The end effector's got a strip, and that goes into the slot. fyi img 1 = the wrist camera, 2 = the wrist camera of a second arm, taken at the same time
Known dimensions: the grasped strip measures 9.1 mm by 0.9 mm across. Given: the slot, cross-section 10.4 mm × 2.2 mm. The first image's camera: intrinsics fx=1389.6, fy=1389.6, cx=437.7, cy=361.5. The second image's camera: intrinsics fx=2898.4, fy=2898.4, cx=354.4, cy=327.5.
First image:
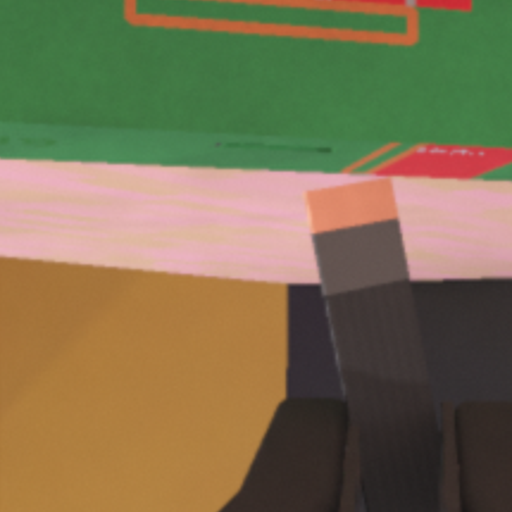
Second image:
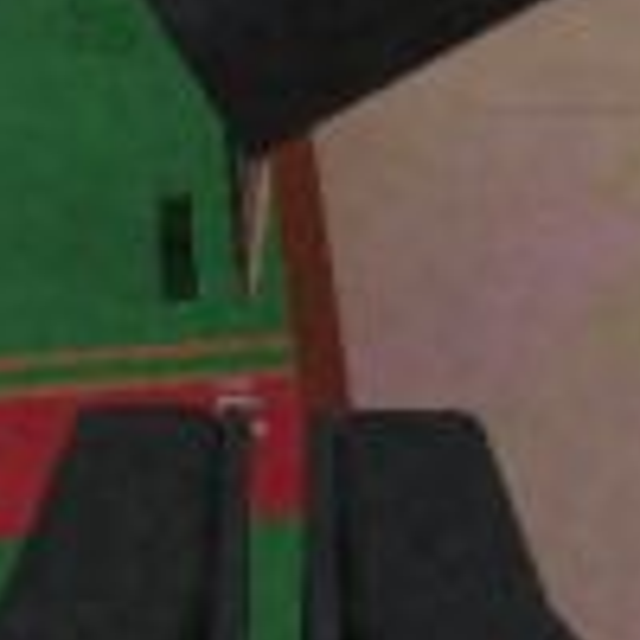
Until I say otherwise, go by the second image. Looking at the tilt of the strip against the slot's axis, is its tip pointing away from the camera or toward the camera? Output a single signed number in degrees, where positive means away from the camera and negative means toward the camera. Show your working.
If it were straight, the strip would be seen about 50° from end-on
It's seen about 38° from end-on
Its tail end leans 50 - 38 = 12° toward the camera, so its tip points away from the camera
Answer: 12
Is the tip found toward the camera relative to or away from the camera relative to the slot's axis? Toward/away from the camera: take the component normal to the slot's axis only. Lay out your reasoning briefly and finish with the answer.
The second image: tip at (254, 248), slot at (178, 245)
The first image: tip at (347, 184), slot at (281, 147)
Let g be the gap along the axis, d the offset away from the second image's camera, and s the offset to the right in the second image
s ≈ 4.8 mm
In the second image it looks -0.5 mm out along the axis: 0.76 g + 0.64 d - 0.01 s = -0.5
In the first image it looks 6.3 mm across the axis (right is positive): -0.98 d + 0.22 s = 6.3
Solving: g = 3.9 mm, d = -5.4 mm
Answer: toward
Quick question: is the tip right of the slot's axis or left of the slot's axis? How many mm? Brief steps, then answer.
Tip at (254, 248), slot at (178, 245)
Gap along the axis ≈ 4.0 mm
Pushed straight in, it lands at (256, 296)
Its miss has a component of 75.3 px right
Scale that way ≈ 15.76 px/mm
Offset = 75.3 / 15.76 = 4.8 mm
Answer: 4.8 mm right
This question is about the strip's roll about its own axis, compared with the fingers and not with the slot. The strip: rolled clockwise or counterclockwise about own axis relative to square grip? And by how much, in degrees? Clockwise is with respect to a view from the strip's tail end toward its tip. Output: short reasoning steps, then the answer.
Across its tip, its midline runs from (247, 248) to (261, 248)
Square in the fingers, that would run from (247, 250) to (260, 246)
So it's rolled about 28° clockwise
Answer: 28° clockwise
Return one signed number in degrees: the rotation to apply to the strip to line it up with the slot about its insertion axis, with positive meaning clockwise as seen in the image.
-11
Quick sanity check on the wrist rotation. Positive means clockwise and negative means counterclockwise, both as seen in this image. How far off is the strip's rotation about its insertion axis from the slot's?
11°
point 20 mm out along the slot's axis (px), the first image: (280, 351)
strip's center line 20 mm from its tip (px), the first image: (386, 387)
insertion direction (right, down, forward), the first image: [0.00, -1.00, 0.00]
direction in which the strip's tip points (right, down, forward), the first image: [-0.19, -0.98, -0.10]
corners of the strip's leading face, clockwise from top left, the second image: (255, 190), (269, 191), (253, 308), (238, 307)
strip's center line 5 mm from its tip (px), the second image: (249, 198)
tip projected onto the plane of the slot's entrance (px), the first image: (347, 143)
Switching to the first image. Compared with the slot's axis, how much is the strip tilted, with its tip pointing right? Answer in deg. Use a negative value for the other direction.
-11
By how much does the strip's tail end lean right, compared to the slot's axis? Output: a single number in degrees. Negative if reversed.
11
